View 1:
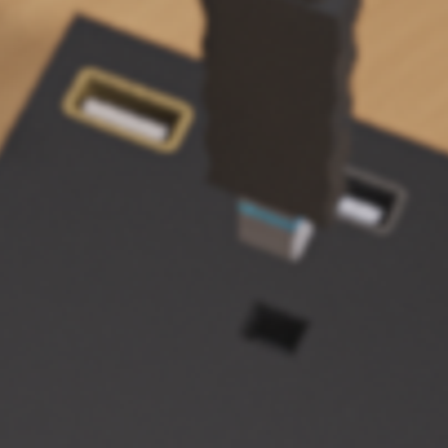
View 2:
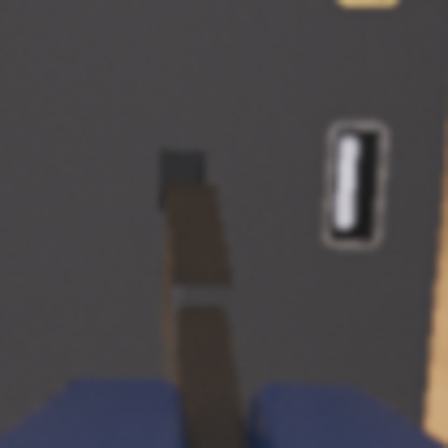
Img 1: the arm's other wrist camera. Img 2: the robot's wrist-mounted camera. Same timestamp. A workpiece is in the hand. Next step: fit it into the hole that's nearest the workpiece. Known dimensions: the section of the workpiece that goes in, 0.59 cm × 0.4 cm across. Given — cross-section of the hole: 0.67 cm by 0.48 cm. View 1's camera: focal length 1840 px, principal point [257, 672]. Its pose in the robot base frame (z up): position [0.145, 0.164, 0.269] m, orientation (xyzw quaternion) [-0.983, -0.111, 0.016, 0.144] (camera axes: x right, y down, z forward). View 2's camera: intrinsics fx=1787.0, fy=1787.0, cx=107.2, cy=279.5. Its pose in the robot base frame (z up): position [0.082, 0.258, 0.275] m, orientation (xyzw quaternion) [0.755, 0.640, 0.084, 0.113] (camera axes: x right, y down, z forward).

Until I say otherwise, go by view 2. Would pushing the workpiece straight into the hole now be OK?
Yes. It's lined up and straight, so slide it straight in.
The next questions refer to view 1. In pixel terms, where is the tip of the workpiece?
[275, 235]
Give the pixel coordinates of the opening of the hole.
[273, 328]
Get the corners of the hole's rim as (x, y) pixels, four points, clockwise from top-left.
[254, 299], [311, 321], [293, 358], [236, 335]
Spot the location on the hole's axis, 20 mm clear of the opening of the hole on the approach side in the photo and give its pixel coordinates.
[275, 234]
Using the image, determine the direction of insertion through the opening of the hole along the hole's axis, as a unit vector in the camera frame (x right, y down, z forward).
[0.00, 0.29, 0.96]
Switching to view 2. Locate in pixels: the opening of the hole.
[181, 180]
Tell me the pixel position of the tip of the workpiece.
[186, 227]
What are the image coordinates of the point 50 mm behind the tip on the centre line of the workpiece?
[204, 407]
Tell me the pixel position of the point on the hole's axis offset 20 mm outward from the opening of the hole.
[186, 227]
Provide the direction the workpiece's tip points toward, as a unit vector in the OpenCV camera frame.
[0.02, -0.28, 0.96]
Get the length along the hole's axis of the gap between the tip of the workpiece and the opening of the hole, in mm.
19.8 mm
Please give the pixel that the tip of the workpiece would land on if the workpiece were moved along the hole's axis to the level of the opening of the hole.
[181, 180]
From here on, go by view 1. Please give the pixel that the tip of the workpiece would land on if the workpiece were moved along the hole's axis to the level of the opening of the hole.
[273, 328]
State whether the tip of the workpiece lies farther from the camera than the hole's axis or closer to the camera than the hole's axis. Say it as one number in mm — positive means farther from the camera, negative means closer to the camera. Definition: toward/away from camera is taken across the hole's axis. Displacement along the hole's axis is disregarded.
0.0
